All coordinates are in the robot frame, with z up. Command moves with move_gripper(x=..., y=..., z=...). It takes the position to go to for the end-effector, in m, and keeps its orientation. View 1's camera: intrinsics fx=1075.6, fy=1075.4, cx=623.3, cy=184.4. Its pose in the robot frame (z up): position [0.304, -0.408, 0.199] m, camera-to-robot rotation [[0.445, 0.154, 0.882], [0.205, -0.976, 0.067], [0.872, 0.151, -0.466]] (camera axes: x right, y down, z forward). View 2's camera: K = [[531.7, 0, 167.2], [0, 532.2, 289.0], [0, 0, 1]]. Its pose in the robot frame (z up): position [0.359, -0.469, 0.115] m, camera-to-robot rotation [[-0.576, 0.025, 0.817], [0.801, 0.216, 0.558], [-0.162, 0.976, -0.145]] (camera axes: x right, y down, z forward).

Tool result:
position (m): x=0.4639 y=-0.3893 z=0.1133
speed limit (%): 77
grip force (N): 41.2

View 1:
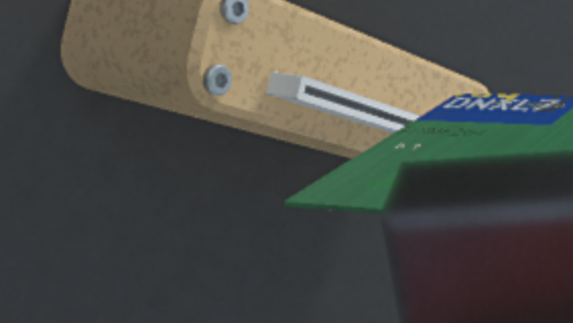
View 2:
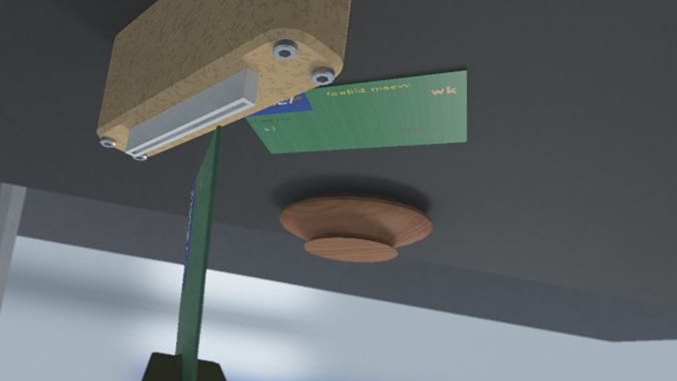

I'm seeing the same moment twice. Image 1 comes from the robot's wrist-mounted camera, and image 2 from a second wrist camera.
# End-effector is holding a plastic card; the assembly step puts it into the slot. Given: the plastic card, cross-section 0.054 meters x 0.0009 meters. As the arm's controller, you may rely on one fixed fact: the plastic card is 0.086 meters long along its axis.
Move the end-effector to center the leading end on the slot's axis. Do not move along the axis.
move_gripper(x=0.4881, y=-0.3816, z=0.1133)
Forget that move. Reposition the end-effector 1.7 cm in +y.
move_gripper(x=0.4639, y=-0.3723, z=0.1133)
